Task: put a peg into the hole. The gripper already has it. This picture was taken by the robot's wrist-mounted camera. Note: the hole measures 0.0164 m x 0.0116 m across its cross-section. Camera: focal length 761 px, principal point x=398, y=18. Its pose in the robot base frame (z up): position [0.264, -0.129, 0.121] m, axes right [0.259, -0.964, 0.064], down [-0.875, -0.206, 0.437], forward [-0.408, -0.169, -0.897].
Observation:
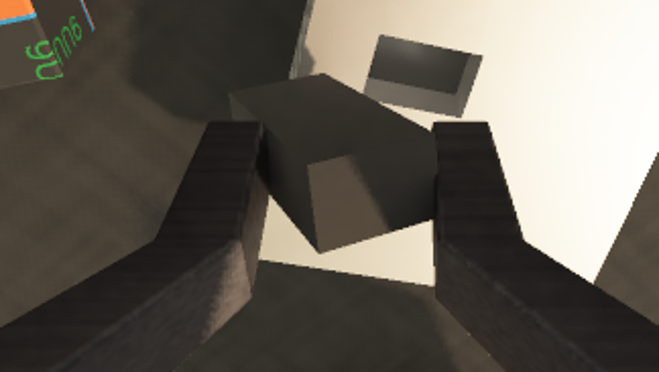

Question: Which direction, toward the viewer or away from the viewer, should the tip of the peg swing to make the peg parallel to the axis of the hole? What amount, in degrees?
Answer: 18.5 deg toward

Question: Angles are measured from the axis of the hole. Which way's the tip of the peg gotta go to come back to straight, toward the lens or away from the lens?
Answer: Toward

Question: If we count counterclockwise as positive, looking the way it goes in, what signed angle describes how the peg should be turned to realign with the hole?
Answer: -16.7°

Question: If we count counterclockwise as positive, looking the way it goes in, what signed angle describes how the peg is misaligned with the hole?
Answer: 16.7°

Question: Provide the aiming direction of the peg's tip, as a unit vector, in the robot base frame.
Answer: [-0.38, 0.27, -0.89]

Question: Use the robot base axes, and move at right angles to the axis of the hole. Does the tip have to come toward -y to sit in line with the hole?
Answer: yes

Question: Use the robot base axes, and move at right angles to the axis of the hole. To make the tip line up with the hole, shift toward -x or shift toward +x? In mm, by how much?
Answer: 7.8 mm +x

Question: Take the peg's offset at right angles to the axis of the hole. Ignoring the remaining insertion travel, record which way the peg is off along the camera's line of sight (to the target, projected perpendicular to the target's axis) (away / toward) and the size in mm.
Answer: Away, 2.6 mm

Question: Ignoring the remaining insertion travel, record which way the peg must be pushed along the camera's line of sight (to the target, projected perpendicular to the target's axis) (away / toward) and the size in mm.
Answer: Toward, 2.6 mm

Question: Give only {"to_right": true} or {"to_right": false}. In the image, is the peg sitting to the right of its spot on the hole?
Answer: {"to_right": false}

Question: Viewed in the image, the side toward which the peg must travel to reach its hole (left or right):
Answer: Right

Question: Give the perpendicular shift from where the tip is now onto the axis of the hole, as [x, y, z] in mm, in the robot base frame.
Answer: [7.8, -19.8, 0.0]

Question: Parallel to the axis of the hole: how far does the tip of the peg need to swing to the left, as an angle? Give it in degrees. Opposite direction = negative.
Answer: -21.1

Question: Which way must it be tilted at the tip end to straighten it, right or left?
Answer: right

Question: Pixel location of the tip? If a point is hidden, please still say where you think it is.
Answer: x=281, y=113

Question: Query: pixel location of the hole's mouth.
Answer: x=421, y=77

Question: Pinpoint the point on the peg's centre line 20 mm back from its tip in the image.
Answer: x=327, y=150

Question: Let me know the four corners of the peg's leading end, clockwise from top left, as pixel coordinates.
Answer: x=228, y=92, x=323, y=72, x=331, y=133, x=237, y=156

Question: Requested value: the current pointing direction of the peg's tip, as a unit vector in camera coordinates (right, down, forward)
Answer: [-0.42, -0.11, 0.90]

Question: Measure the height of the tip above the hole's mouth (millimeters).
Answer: 5.1

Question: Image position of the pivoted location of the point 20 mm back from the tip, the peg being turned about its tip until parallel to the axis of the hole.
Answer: x=269, y=202

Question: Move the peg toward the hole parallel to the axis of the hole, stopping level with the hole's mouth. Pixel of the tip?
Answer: x=284, y=95
